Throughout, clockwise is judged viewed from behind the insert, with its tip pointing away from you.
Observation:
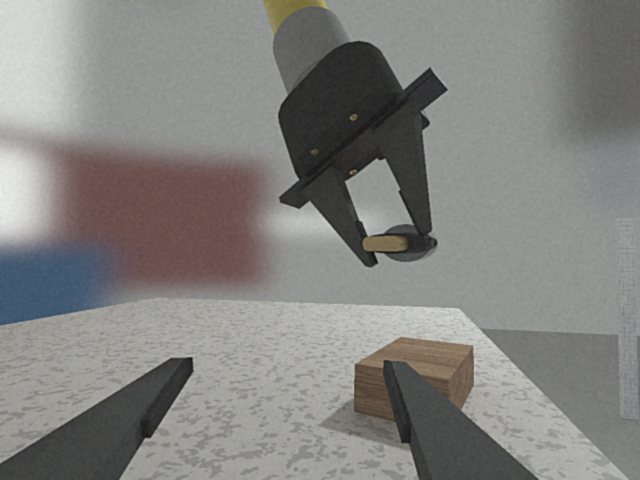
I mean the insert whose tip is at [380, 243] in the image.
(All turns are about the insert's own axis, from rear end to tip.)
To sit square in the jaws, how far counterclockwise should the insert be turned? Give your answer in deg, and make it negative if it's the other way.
-29
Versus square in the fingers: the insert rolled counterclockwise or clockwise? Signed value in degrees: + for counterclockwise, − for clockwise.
29
